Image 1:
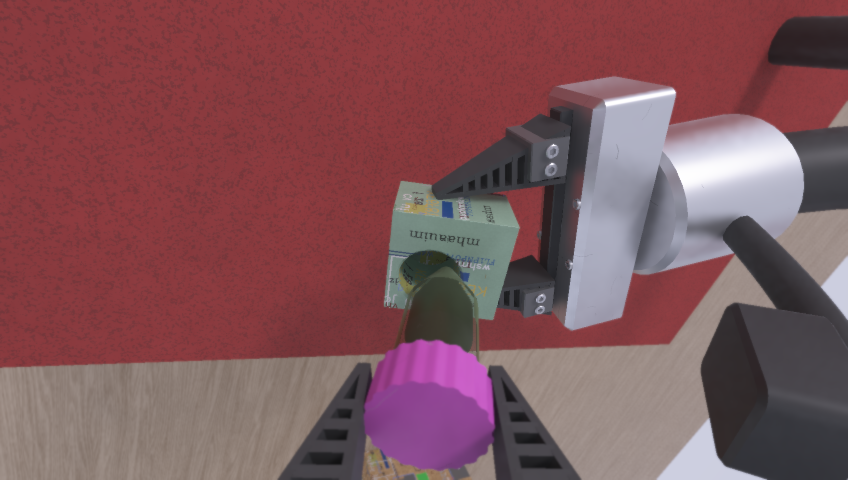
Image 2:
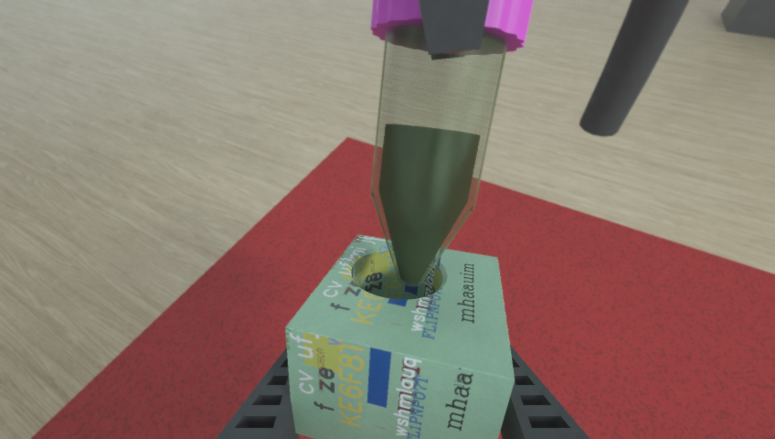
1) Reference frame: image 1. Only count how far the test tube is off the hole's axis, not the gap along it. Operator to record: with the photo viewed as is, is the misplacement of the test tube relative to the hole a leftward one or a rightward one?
Rightward
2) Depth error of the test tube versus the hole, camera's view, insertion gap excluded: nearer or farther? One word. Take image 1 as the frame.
nearer
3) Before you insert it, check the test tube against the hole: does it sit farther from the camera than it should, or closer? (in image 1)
Closer
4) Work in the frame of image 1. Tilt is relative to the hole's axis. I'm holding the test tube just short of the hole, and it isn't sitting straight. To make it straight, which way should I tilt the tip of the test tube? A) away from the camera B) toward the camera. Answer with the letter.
B
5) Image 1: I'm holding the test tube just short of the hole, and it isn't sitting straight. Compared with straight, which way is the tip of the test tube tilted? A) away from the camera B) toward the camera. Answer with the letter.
A
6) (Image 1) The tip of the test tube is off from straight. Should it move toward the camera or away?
toward
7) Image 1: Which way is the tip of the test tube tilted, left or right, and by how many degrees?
Right, 5 degrees
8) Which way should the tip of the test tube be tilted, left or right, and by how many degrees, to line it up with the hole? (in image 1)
Left, 5 degrees
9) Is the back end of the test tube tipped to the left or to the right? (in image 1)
left
